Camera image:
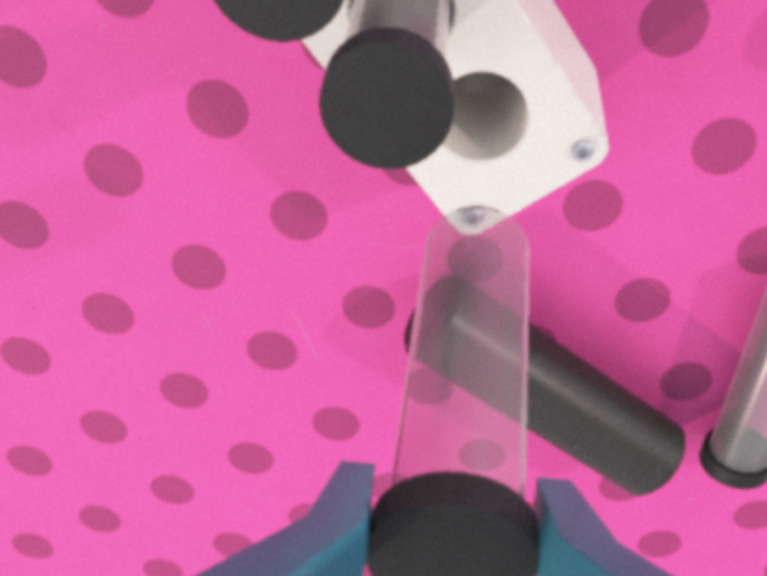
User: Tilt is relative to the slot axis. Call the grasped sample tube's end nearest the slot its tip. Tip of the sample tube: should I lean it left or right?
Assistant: Left.
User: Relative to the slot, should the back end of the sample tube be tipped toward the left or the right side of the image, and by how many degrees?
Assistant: Toward the right side, 2 degrees
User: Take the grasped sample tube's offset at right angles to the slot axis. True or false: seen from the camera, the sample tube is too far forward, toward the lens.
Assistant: False
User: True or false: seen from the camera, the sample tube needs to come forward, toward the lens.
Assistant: True
